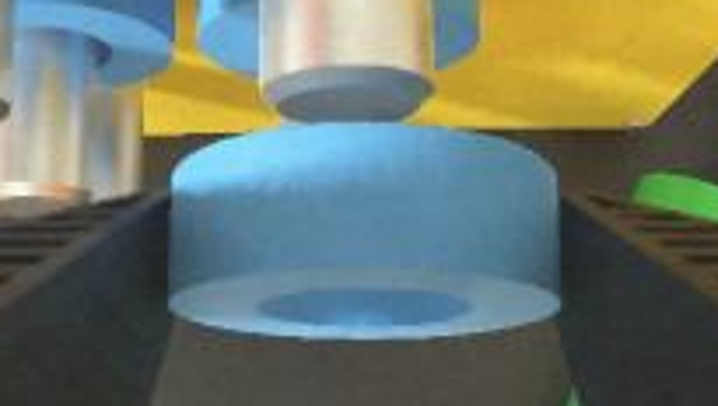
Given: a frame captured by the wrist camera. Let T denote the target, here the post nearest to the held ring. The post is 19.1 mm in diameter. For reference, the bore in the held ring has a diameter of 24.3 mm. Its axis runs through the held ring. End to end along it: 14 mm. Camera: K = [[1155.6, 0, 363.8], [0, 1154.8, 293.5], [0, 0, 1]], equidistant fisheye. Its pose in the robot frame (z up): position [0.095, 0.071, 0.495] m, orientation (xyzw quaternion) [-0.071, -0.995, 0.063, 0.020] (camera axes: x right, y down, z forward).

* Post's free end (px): (348, 107)
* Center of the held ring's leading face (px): (364, 184)
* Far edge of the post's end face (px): (349, 126)
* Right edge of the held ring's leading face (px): (554, 185)
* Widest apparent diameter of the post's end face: 143 px
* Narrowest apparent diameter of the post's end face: 41 px
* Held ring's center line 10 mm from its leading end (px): (364, 270)
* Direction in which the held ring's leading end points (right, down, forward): [0.00, -0.98, 0.19]
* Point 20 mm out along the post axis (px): (352, 290)
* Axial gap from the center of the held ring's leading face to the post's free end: 7 mm
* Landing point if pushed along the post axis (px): (363, 124)
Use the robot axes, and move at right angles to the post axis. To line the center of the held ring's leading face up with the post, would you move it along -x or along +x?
+x
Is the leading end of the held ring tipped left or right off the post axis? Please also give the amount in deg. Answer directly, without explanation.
Right, 1°
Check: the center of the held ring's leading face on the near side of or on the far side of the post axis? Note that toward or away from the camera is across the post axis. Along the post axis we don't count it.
Far side
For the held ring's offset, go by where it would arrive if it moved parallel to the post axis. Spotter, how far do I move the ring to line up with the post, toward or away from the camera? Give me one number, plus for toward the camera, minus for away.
+7 mm
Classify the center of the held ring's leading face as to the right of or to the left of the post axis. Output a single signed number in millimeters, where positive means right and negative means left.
+2
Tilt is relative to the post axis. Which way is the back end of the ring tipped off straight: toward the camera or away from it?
The back end is tipped toward the camera.
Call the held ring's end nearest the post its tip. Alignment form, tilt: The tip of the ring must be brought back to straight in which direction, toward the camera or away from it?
The tip must be brought back 3° toward the camera.
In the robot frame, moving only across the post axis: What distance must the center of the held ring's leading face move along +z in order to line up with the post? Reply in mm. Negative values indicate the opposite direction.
+7
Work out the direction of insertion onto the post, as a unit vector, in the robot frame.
[-0.12, -0.99, 0.00]
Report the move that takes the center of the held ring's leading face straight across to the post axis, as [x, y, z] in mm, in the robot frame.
[1.8, -0.2, 7.0]
